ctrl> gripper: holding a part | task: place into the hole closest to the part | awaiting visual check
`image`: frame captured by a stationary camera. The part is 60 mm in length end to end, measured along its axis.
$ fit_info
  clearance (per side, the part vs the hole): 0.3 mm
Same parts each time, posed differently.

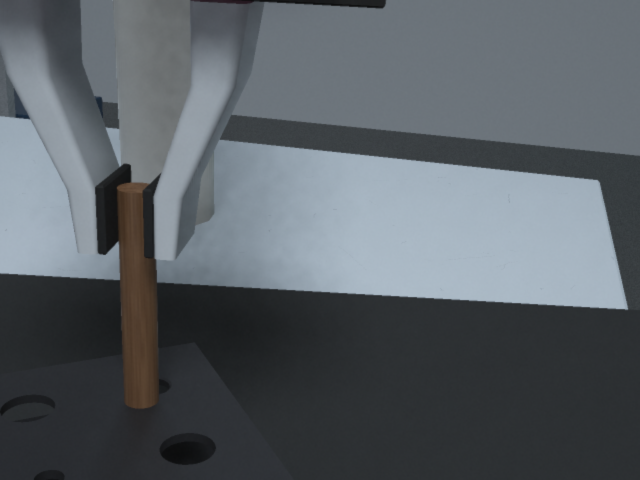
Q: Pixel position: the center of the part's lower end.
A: (141, 399)
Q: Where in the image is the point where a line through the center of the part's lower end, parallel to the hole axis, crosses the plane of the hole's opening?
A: (141, 400)
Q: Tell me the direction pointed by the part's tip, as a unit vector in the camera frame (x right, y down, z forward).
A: [-0.05, 0.94, 0.34]
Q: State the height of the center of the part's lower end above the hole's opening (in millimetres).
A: 0.2 mm

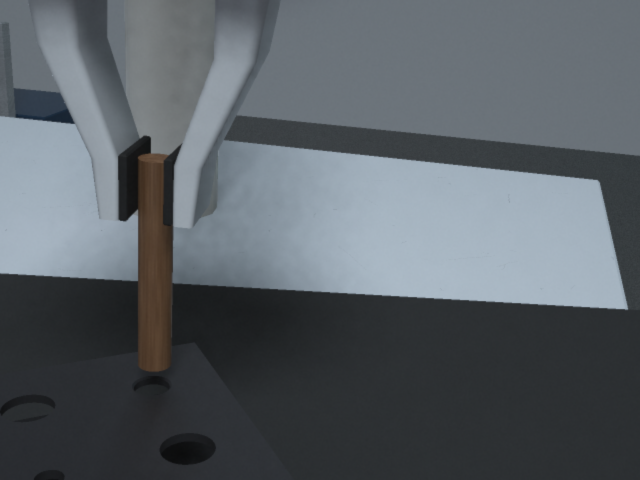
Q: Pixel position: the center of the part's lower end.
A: (154, 363)
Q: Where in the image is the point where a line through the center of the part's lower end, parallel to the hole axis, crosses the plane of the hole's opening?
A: (154, 378)
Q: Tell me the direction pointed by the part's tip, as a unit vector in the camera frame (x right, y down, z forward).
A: [-0.07, 0.94, 0.34]
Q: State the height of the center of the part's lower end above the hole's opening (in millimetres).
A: 4.9 mm

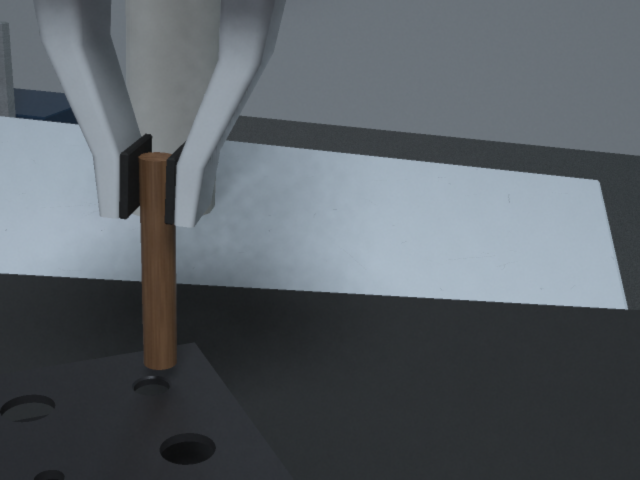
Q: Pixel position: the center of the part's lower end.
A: (160, 361)
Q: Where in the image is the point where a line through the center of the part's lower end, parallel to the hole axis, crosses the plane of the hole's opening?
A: (160, 377)
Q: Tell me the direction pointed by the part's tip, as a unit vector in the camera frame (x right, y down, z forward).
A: [-0.05, 0.94, 0.34]
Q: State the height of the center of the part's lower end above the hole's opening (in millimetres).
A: 5.0 mm

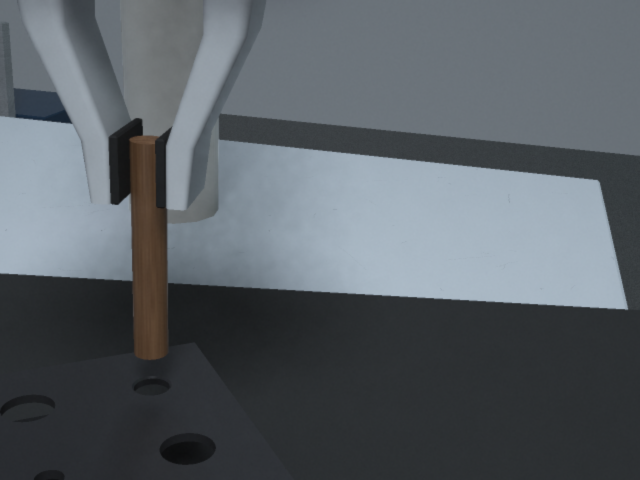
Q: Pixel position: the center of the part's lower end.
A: (151, 351)
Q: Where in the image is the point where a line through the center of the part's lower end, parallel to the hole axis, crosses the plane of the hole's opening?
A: (152, 385)
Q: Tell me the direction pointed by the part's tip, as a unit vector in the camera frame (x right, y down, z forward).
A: [-0.05, 0.94, 0.34]
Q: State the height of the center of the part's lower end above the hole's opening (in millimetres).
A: 10.5 mm
